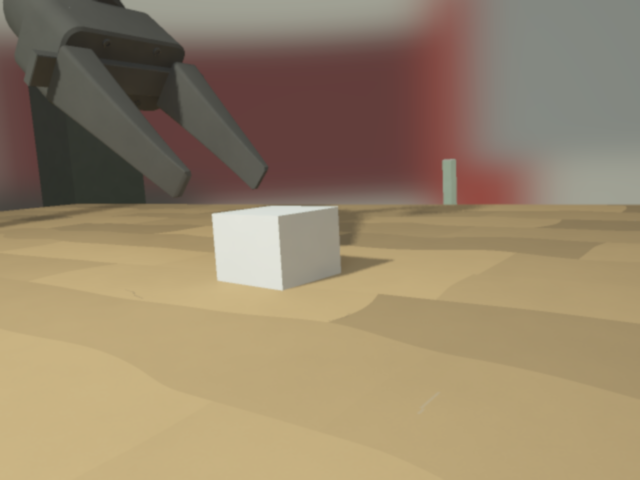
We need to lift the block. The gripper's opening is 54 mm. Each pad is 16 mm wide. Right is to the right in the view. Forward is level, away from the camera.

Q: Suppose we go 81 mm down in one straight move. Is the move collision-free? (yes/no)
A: no
